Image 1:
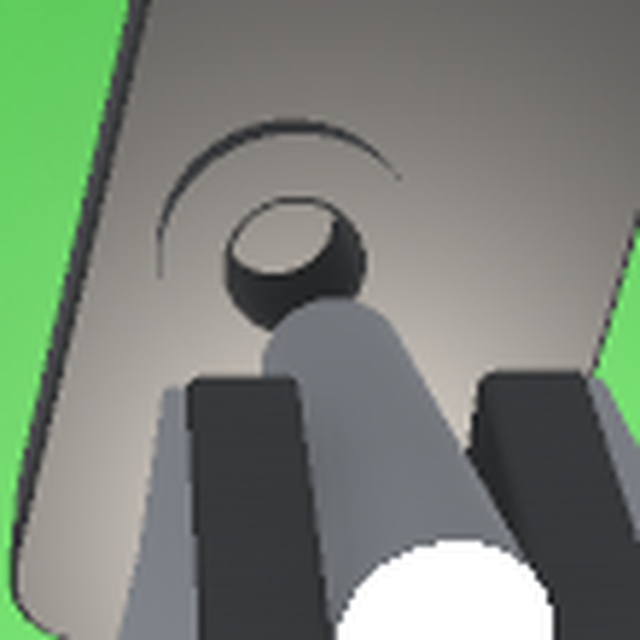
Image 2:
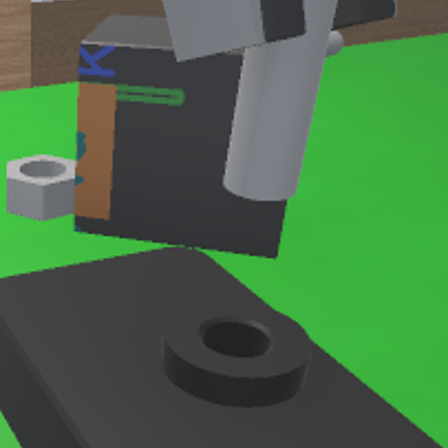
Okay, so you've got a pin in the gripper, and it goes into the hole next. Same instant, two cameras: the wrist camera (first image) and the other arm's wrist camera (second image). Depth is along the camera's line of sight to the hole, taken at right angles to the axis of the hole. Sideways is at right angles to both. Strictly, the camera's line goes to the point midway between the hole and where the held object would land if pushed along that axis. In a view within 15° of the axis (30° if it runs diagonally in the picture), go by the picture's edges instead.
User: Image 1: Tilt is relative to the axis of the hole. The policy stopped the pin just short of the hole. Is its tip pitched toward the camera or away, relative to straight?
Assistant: Its tip is pitched away from the camera.
